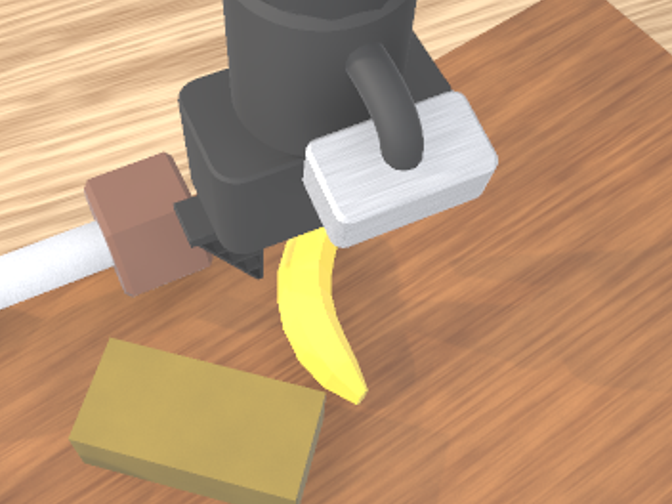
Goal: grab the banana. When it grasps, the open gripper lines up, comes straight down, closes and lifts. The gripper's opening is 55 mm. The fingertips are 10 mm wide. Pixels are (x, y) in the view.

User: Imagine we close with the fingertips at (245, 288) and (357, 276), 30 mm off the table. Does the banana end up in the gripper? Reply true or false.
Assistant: false
